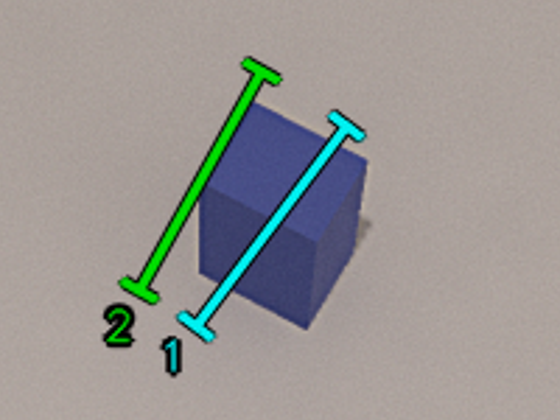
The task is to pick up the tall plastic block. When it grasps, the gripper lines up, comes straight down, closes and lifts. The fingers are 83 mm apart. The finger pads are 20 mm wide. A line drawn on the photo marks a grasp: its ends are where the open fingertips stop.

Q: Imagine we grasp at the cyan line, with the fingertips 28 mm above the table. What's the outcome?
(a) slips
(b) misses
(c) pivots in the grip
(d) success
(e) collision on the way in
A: d
